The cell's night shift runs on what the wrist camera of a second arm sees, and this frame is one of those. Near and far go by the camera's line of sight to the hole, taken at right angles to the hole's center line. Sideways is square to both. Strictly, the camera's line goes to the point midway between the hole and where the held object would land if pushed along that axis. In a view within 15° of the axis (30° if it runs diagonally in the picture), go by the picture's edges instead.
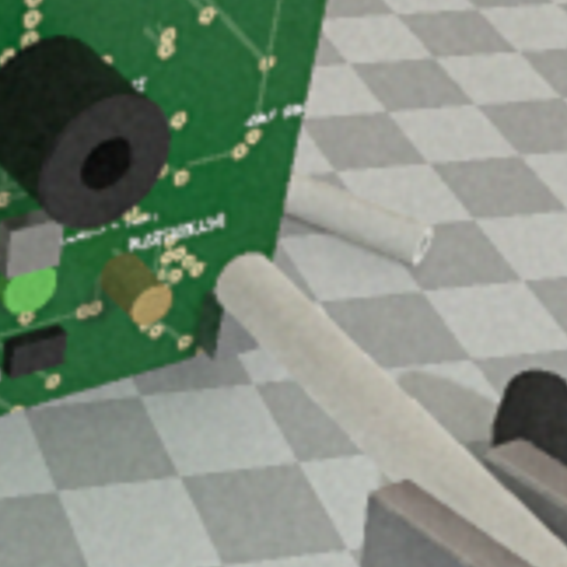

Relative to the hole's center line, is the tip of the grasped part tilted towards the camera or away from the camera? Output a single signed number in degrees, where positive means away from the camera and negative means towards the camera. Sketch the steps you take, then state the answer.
If it were straight, the grasped part would be seen about 52° from end-on
It's seen about 45° from end-on
Its tail end leans 52 - 45 = 7° towards the camera, so its tip points away from the camera
So: +7
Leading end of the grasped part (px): (243, 281)
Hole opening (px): (107, 165)
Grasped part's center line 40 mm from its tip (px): (490, 527)
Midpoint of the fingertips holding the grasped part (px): (437, 516)
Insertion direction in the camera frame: [-0.46, -0.58, 0.67]
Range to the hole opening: 19.9 cm
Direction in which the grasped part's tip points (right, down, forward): [-0.37, -0.55, 0.75]
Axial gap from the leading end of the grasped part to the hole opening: 24.9 mm
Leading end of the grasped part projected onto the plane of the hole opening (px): (109, 155)
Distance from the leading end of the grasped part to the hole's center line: 1.2 mm
